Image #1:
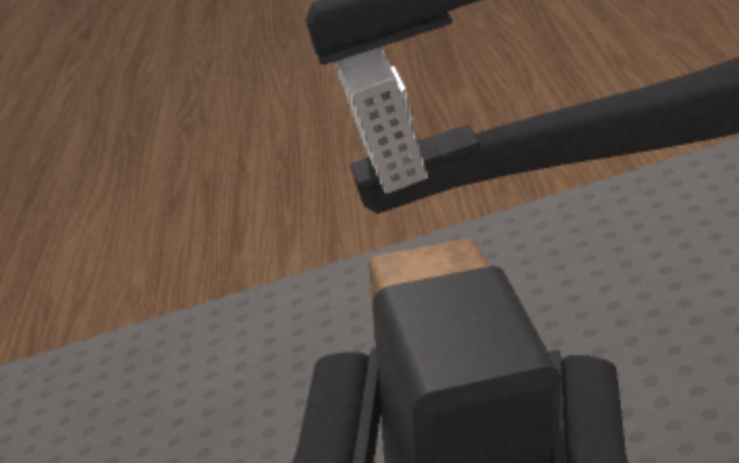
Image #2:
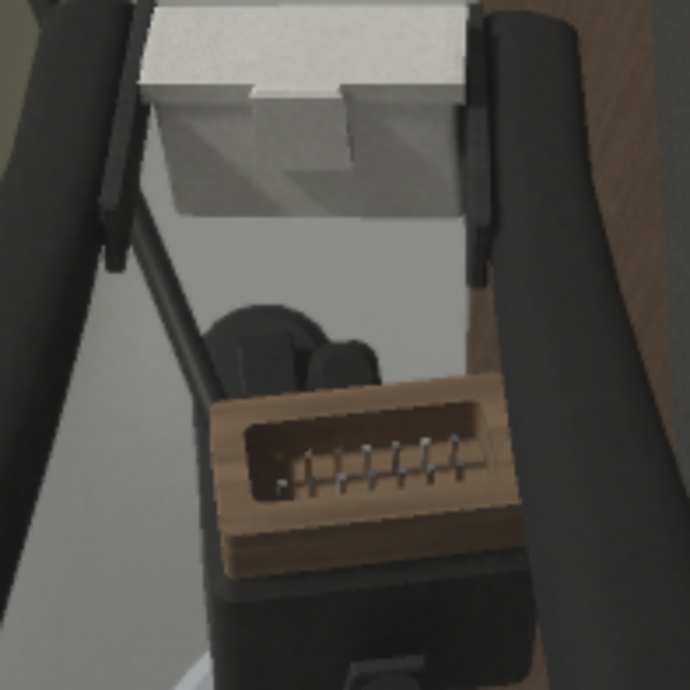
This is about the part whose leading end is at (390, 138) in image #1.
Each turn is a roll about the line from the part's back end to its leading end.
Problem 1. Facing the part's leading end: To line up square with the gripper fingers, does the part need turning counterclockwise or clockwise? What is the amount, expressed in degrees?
3° clockwise
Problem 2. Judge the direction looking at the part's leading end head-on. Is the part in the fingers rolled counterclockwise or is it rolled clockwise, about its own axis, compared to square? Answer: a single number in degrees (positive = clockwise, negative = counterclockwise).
-3
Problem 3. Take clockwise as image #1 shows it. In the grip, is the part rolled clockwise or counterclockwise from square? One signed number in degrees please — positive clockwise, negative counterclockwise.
-3
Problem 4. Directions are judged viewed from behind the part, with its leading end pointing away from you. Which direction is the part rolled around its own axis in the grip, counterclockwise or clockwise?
Clockwise
